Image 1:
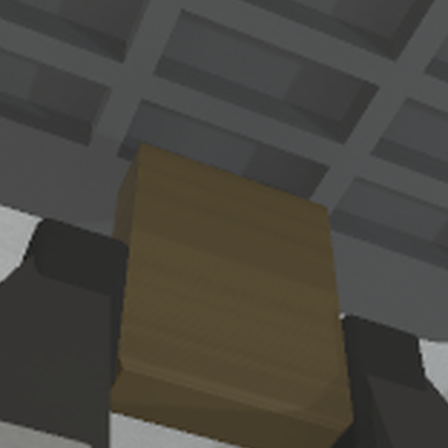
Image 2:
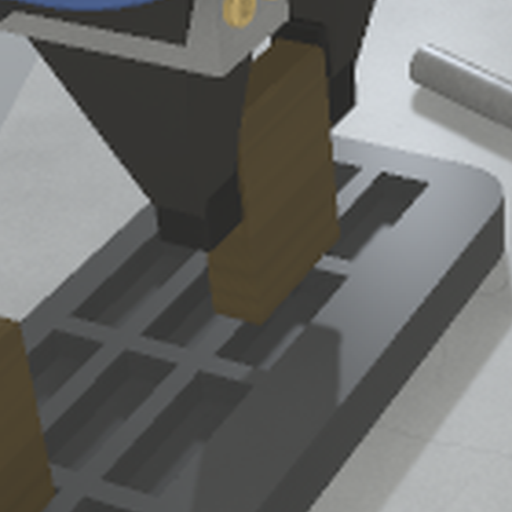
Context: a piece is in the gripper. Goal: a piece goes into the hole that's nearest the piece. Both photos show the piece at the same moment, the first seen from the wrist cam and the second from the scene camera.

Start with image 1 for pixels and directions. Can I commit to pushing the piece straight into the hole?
Yes. It's lined up and straight, so push it straight in.
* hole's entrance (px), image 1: [223, 161]
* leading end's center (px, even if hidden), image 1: [223, 195]
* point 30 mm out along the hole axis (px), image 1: [223, 318]
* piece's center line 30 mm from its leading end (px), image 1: [223, 366]
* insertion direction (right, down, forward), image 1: [0.00, -0.66, 0.75]
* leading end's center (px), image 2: [279, 278]
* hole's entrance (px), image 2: [283, 314]
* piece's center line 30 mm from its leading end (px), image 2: [261, 119]
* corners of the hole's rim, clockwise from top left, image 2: [297, 263], [349, 276], [267, 371], [212, 355]
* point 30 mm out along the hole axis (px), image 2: [266, 160]
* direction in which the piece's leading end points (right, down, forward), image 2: [0.03, 0.84, 0.54]
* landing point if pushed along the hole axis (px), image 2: [283, 314]
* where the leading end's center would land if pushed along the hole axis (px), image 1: [223, 161]
